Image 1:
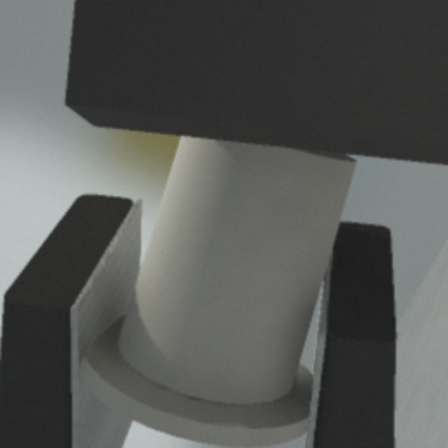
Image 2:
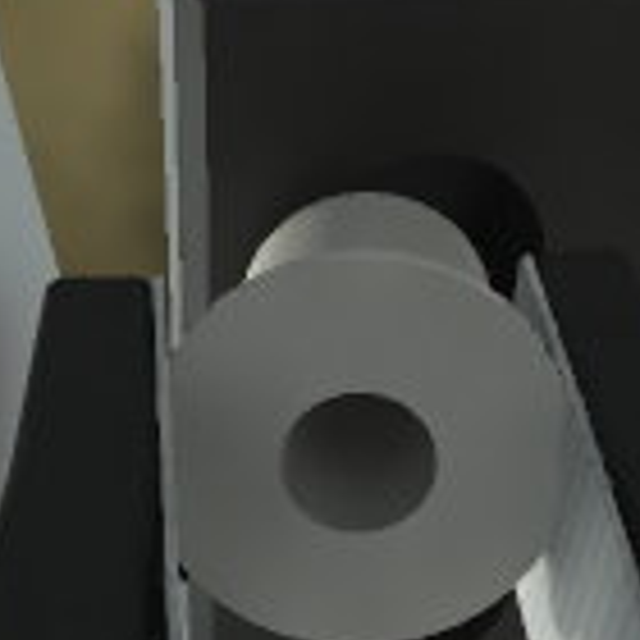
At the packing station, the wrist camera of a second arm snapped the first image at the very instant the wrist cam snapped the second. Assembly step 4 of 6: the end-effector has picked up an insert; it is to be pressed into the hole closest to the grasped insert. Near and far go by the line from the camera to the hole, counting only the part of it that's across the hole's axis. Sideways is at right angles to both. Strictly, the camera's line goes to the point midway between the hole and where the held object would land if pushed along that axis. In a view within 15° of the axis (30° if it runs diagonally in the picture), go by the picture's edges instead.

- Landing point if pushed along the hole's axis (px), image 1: (277, 102)
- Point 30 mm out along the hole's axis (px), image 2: (501, 434)
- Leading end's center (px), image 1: (273, 136)
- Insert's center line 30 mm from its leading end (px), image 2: (359, 453)
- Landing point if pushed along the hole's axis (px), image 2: (358, 291)
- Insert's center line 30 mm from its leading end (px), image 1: (206, 364)

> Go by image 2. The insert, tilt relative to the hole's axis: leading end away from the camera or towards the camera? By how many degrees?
Away, 10.5 deg

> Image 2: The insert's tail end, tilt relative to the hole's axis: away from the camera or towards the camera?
Towards
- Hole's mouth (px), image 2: (426, 267)

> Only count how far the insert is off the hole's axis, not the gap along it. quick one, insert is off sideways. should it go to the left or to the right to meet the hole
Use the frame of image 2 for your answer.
to the right

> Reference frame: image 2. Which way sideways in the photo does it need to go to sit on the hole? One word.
right

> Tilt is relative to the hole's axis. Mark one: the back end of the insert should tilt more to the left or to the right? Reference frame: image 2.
right

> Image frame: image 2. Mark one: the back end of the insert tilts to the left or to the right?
left
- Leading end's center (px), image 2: (366, 313)
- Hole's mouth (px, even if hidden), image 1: (325, 110)
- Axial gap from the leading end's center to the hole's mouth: 4.5 mm
